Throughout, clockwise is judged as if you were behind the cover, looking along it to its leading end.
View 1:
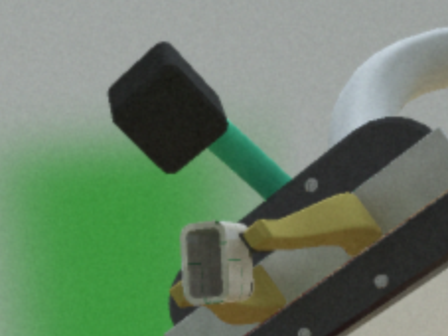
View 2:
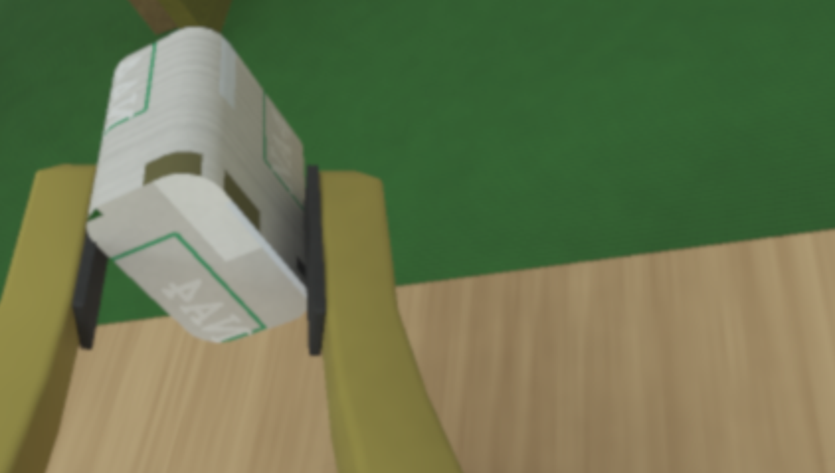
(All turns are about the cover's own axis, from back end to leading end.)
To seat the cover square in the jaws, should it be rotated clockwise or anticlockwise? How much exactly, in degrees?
clockwise, 31 degrees

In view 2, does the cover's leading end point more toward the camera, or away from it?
away
